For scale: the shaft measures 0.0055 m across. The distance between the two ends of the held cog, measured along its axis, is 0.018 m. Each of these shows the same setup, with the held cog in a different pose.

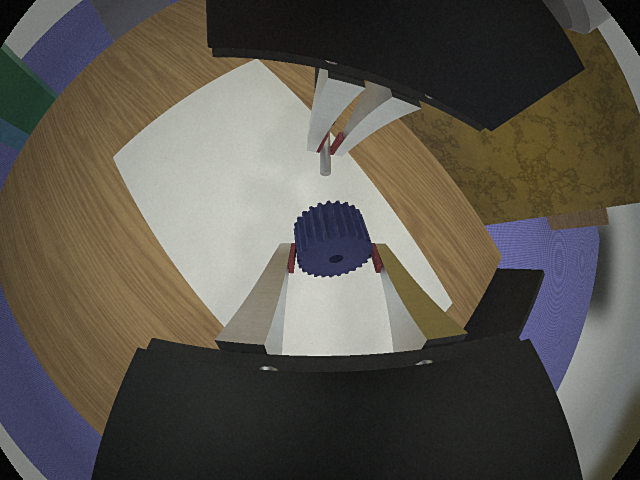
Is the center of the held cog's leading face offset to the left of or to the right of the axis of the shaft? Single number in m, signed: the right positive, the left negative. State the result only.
0.0011
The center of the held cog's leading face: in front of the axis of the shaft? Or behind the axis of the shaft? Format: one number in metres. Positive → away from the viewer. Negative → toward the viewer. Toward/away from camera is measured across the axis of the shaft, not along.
-0.0006
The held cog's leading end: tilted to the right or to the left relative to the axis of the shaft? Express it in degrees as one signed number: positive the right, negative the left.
-9
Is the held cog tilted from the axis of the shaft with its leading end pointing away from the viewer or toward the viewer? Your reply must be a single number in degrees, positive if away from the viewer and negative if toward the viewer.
23

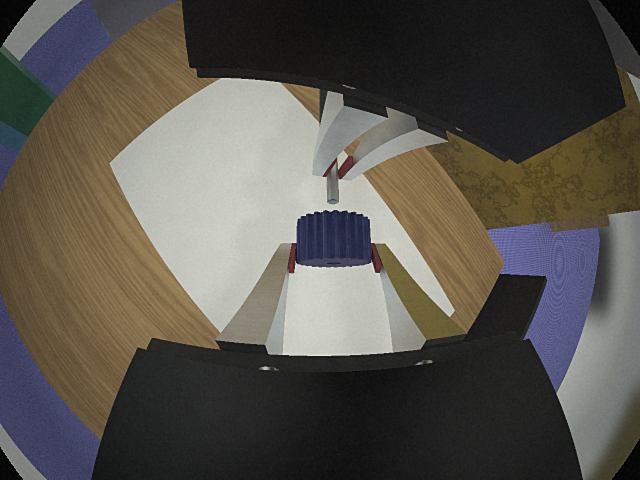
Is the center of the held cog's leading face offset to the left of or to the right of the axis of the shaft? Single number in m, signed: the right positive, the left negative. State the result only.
0.0000
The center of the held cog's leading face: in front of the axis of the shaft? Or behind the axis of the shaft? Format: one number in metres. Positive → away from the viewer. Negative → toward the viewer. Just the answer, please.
0.0000
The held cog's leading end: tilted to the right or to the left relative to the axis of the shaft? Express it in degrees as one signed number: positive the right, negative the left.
0
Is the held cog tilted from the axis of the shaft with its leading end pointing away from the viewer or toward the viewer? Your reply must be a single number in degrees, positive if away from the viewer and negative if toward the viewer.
0

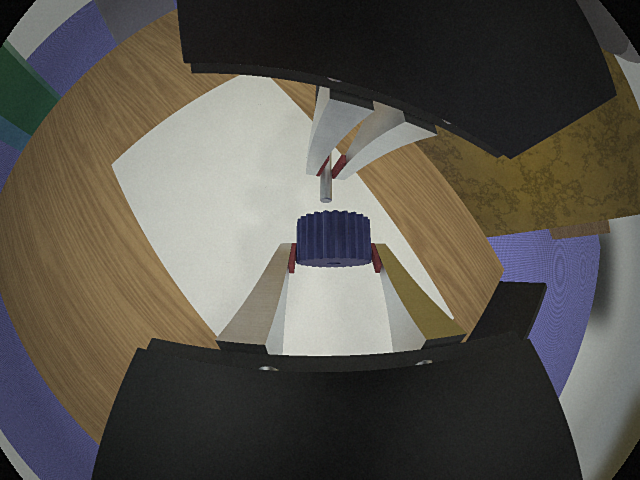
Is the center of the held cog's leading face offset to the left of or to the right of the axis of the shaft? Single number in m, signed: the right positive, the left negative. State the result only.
0.0033
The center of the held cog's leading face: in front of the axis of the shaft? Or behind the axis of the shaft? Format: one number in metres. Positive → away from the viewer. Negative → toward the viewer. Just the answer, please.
0.0002
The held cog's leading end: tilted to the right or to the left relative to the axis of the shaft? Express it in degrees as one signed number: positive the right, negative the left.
-1
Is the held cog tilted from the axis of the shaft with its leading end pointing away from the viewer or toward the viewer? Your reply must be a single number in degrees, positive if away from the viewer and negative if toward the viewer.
-2

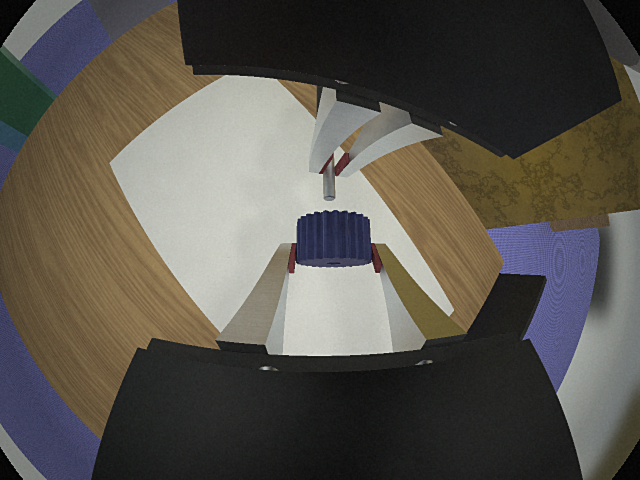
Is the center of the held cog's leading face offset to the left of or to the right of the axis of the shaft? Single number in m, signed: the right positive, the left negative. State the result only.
0.0016
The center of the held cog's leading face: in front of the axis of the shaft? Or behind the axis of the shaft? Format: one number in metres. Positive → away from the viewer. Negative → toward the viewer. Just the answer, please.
0.0002
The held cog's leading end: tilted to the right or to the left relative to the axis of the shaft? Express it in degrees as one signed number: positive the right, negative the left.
0
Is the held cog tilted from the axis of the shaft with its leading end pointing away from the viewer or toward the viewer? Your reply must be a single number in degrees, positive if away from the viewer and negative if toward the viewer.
0

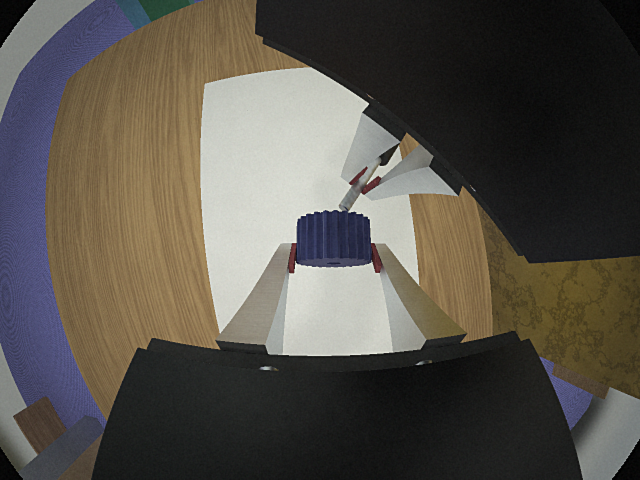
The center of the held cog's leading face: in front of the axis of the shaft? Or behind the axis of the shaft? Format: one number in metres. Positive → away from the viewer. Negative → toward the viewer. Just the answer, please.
-0.0023
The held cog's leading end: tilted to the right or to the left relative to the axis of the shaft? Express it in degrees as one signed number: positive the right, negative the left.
-33

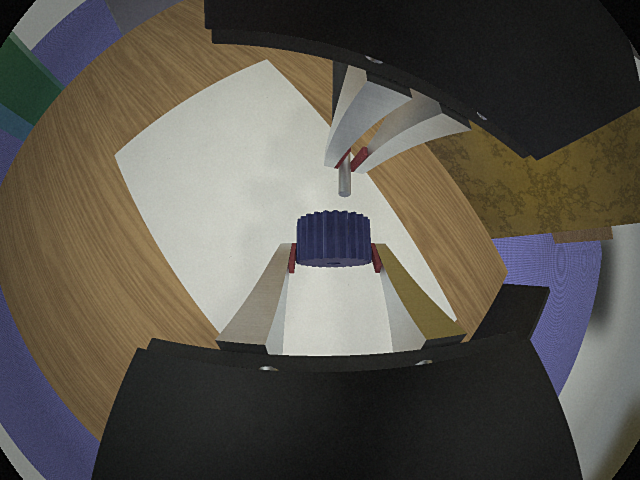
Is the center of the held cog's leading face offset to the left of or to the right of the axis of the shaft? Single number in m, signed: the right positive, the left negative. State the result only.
-0.0047
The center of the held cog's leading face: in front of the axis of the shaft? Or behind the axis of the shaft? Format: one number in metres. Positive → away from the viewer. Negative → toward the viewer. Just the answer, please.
0.0065
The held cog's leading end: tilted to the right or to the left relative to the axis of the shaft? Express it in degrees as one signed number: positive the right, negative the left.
-2
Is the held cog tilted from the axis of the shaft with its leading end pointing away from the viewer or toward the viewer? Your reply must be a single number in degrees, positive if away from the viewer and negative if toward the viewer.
-1

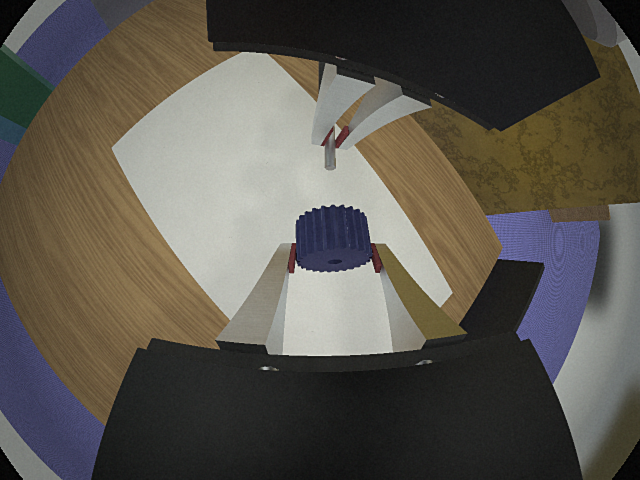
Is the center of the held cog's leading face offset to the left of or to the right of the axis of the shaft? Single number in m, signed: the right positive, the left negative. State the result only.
0.0002
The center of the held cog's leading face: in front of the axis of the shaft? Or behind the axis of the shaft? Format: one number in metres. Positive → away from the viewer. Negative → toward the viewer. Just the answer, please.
-0.0014
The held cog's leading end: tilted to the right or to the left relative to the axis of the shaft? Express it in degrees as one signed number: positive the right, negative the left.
-4
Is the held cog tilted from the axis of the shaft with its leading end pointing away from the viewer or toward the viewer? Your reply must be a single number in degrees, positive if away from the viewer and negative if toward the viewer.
14

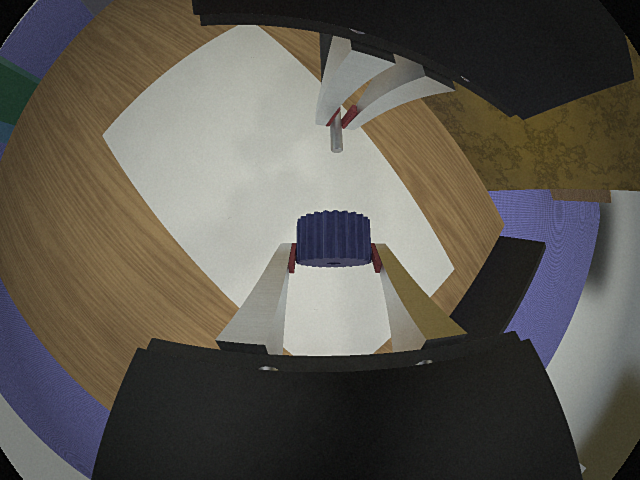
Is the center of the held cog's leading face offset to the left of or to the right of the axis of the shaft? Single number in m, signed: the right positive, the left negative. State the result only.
-0.0027
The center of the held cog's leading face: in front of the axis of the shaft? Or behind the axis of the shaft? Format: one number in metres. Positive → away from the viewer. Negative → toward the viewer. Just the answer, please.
0.0046
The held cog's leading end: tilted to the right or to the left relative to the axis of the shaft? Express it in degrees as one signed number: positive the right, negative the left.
0
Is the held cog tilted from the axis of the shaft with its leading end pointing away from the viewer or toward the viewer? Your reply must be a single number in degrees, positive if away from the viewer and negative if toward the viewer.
10
